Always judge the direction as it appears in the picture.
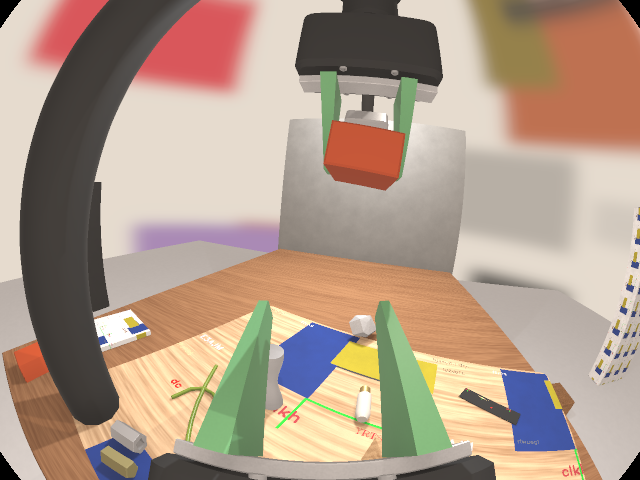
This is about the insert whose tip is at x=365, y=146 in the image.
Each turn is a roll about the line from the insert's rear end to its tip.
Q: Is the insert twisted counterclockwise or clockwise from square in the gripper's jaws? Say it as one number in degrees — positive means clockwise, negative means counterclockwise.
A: +6

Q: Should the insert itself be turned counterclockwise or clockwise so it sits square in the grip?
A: Counterclockwise
